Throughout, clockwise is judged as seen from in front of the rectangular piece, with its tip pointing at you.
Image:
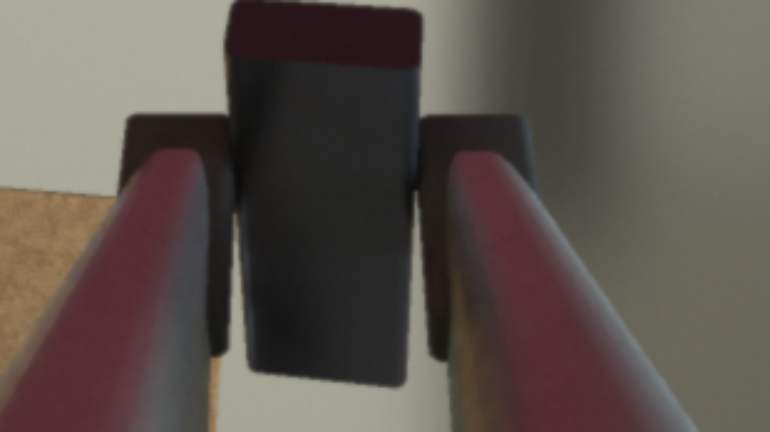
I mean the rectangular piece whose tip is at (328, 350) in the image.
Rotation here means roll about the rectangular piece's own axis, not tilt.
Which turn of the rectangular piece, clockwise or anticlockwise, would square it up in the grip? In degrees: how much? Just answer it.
clockwise, 5°
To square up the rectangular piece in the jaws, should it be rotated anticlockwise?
no
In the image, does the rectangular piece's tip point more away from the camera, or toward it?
away
